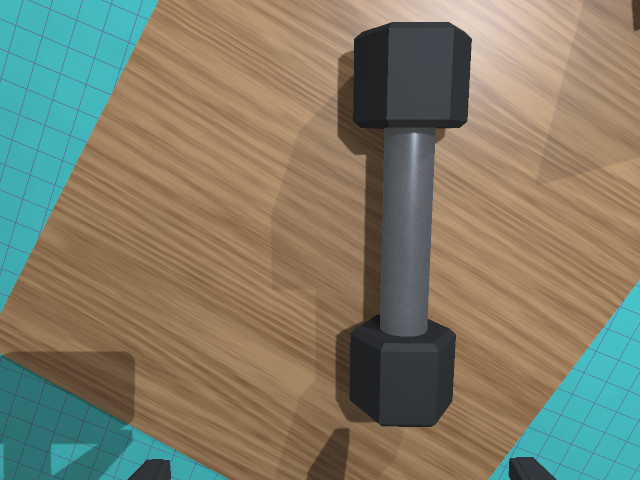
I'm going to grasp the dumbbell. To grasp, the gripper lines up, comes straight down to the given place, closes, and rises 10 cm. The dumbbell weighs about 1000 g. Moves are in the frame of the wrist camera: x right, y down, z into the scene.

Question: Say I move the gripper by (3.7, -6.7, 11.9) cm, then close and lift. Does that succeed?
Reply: Yes.

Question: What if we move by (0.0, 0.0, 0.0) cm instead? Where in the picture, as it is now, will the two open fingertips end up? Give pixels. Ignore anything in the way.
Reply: (171, 468) and (508, 466)

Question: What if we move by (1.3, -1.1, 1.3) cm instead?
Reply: (227, 413) and (537, 410)
